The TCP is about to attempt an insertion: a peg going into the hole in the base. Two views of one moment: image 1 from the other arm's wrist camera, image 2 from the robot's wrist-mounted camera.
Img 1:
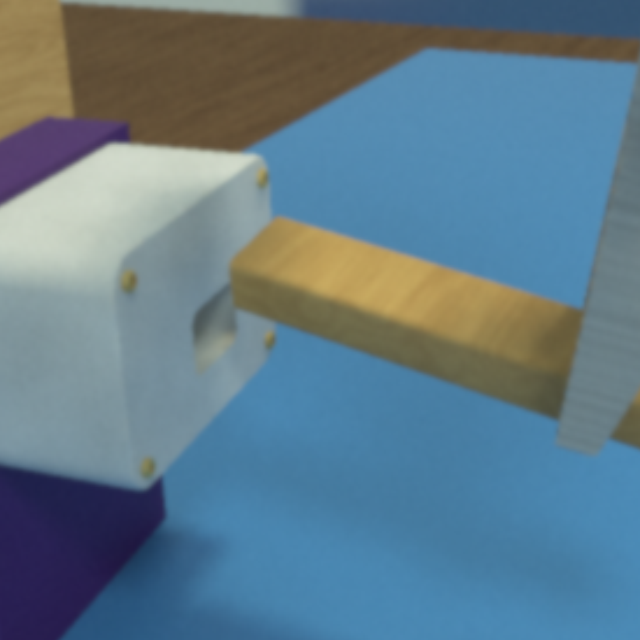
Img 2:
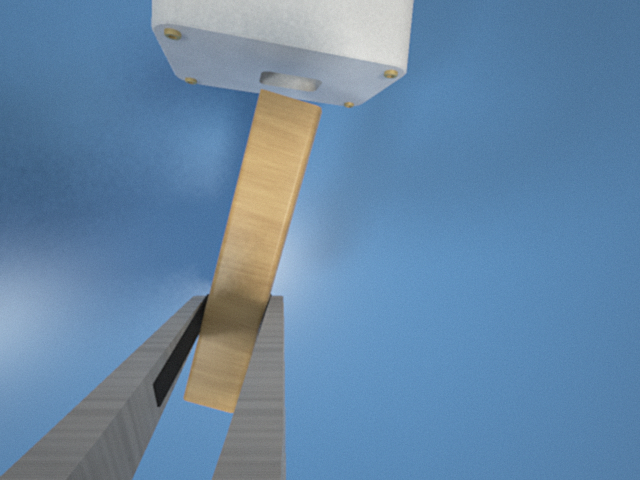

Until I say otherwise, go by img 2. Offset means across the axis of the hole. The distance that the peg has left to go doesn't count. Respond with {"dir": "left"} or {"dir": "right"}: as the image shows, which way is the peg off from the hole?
{"dir": "right"}

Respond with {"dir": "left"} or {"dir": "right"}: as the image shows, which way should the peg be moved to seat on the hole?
{"dir": "left"}

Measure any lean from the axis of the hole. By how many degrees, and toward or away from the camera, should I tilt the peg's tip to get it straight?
5 degrees, away from the camera.

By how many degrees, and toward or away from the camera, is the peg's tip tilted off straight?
5 degrees, toward the camera.

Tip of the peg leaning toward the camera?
Yes

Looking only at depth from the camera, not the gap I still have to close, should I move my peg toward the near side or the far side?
Toward the far side.

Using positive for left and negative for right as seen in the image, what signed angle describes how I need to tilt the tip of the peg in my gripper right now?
12°

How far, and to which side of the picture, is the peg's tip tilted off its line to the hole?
12° to the right

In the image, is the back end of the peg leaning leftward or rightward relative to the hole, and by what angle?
Leftward, 12°
